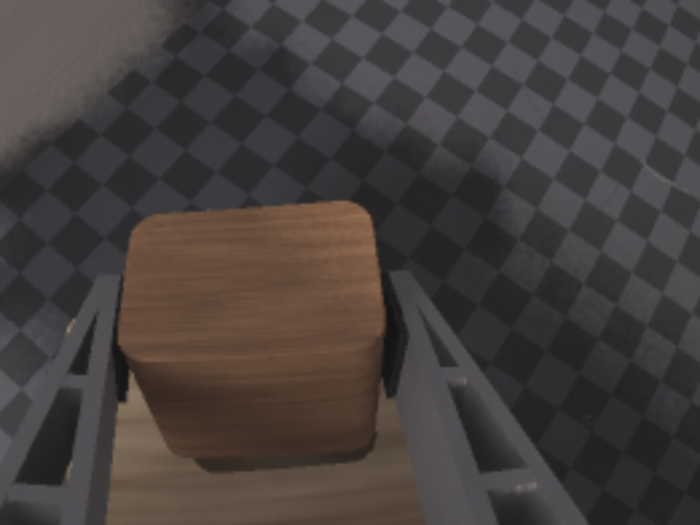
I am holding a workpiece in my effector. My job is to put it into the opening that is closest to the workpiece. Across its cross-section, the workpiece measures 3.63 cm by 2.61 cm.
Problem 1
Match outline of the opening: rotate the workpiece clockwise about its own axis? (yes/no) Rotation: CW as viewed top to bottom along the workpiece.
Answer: No

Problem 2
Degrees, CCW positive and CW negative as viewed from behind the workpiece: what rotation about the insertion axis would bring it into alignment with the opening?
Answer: 3°

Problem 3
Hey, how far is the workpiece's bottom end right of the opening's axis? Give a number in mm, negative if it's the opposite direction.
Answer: -3.0

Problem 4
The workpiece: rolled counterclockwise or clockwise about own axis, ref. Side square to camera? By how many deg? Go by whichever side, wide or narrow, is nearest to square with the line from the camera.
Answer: Clockwise, 8°

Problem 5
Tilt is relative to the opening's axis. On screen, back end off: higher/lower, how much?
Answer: Higher, 18°

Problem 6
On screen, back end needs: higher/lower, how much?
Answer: Lower, 18°

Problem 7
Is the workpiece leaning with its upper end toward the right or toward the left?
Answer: Its upper end is leaning toward the left.

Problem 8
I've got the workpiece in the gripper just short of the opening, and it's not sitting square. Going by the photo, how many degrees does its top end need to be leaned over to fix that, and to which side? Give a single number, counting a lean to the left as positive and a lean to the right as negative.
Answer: -5°
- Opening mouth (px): [281, 403]
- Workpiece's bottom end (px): [268, 388]
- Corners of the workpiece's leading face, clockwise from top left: [171, 332], [365, 320], [378, 448], [162, 458]
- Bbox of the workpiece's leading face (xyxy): [162, 320, 378, 458]
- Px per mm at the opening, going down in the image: 4.8
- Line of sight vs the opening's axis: 8°

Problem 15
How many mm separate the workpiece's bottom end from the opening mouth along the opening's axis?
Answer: Can't tell exactly when looking along the axis: probably 11 to 27 mm. A side view would help.
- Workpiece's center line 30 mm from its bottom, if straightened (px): [273, 356]
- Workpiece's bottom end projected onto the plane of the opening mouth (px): [266, 404]
